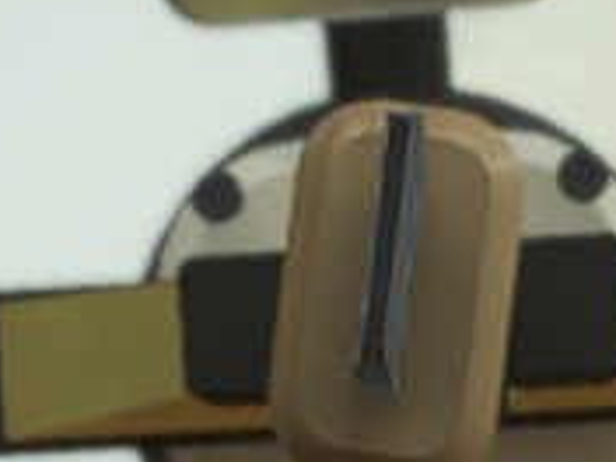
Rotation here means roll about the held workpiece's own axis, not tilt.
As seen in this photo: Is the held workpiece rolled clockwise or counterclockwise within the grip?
clockwise

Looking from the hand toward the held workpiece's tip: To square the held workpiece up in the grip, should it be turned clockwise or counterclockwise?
clockwise

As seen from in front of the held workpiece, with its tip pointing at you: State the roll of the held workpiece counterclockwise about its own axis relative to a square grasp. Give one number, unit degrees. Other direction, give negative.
-11

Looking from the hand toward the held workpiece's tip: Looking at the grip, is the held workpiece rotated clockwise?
no
